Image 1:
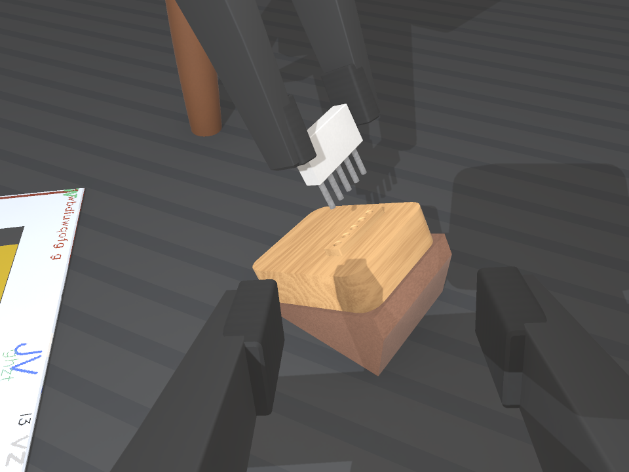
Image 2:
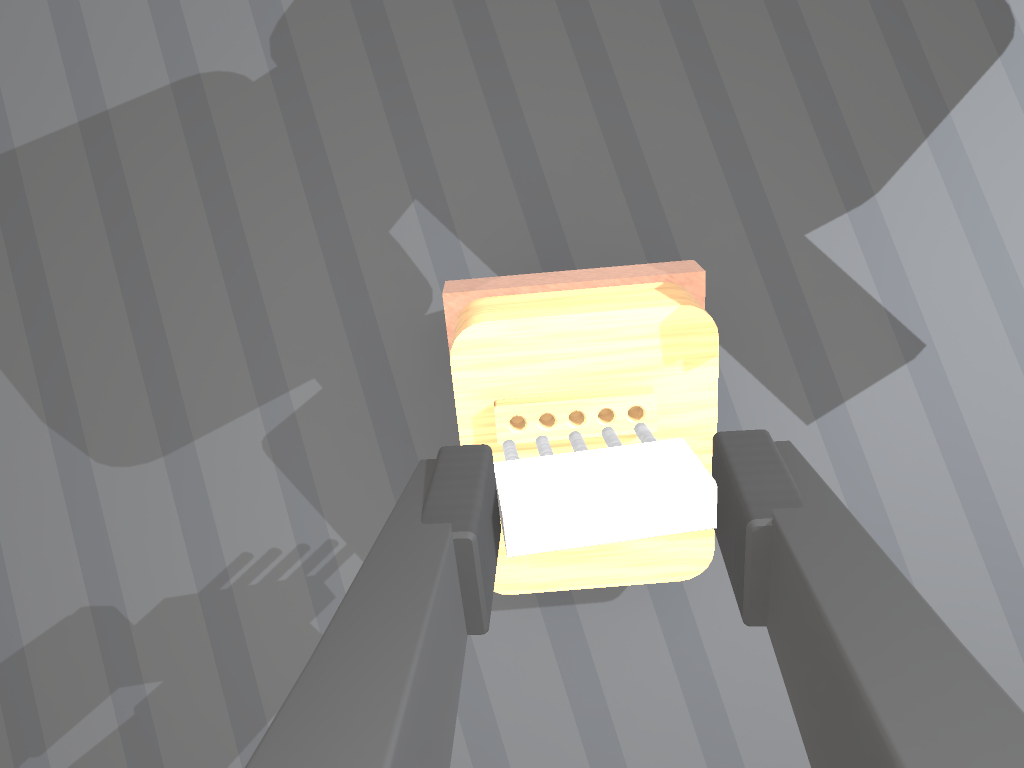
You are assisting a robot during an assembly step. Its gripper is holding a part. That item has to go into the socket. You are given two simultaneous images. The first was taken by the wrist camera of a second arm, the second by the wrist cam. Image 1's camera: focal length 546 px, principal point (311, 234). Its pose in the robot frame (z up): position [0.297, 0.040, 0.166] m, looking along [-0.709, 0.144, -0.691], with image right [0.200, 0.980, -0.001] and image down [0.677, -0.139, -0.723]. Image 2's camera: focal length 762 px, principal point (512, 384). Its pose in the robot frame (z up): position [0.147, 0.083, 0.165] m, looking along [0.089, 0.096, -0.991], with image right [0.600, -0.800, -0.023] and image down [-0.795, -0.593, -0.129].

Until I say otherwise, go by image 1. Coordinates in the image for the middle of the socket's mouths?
(353, 227)

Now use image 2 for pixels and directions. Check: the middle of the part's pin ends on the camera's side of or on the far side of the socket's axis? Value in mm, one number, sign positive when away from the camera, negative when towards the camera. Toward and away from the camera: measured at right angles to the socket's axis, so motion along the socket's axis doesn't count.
-3.9

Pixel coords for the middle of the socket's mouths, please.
(576, 419)

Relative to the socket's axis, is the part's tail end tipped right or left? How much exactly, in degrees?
Right, 5°

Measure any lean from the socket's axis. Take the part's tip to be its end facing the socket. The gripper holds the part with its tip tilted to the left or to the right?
The tip is tilted to the left.

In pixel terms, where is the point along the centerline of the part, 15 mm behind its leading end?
(595, 482)

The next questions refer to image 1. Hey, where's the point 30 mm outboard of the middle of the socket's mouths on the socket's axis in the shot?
(320, 151)

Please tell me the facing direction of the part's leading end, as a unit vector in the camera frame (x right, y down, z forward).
[0.43, 0.78, 0.45]

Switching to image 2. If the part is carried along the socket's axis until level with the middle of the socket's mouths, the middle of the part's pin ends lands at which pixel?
(566, 399)

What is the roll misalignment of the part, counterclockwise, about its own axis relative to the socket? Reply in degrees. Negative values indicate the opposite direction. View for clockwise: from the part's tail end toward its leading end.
1

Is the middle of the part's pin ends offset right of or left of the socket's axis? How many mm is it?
Left, 0.9 mm

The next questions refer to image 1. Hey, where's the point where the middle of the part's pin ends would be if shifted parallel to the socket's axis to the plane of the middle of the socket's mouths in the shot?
(364, 224)

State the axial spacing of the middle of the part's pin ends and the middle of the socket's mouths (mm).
14.1 mm

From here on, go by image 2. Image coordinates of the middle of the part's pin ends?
(575, 436)

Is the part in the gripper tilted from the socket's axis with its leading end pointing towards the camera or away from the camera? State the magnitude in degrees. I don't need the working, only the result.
Away, 1°

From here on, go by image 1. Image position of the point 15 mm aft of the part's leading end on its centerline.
(330, 152)

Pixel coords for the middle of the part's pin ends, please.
(349, 189)
